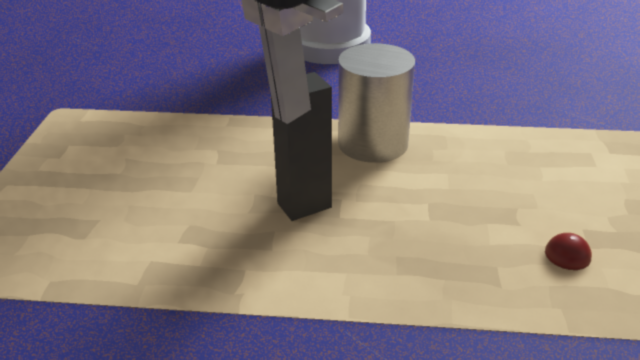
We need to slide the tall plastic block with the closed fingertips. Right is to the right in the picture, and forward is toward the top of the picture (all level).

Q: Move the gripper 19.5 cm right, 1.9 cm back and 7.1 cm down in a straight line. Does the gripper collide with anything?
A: No
